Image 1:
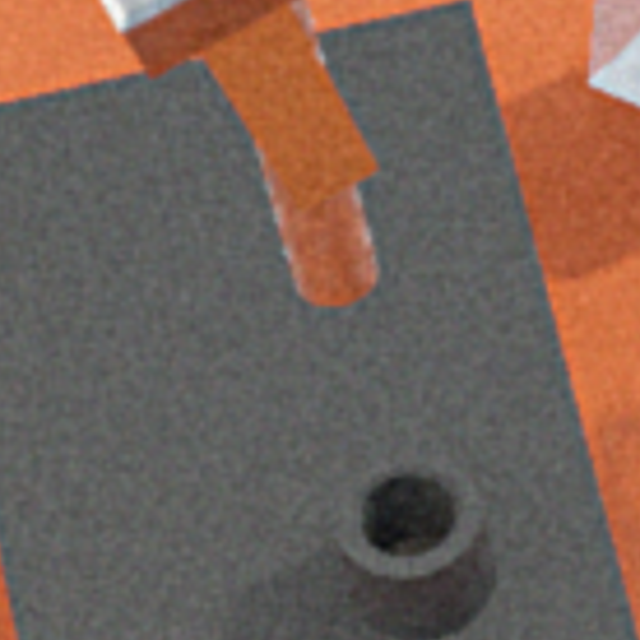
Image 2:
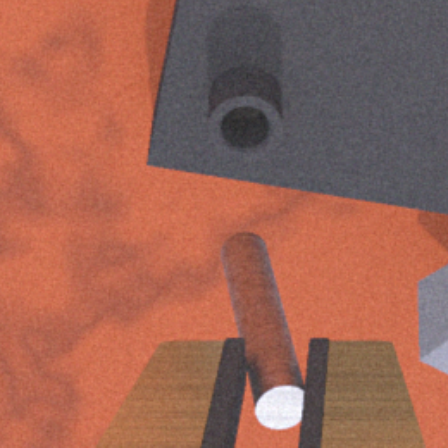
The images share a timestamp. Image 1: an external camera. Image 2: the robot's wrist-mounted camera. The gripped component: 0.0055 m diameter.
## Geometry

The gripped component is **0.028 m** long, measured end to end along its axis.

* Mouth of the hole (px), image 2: (245, 129)
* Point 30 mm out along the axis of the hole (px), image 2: (244, 254)
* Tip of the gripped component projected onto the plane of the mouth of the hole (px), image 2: (244, 122)
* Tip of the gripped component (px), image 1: (336, 274)
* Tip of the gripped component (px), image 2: (243, 251)
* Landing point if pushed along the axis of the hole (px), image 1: (392, 519)
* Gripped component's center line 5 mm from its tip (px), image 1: (322, 224)
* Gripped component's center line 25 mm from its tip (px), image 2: (277, 388)
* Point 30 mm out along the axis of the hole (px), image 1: (353, 275)

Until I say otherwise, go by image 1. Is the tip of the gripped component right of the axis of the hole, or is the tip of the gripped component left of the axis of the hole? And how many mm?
Left, 1.1 mm

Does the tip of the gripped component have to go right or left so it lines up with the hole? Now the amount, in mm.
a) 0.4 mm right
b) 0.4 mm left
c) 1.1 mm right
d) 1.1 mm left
c

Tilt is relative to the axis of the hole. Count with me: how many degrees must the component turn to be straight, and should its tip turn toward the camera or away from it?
8 degrees, away from the camera.

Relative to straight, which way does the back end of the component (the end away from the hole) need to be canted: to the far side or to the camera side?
Camera side
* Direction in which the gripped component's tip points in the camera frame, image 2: [-0.23, -0.44, 0.87]
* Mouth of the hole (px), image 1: (406, 512)

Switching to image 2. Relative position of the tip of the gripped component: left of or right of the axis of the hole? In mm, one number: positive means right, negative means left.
-0.1
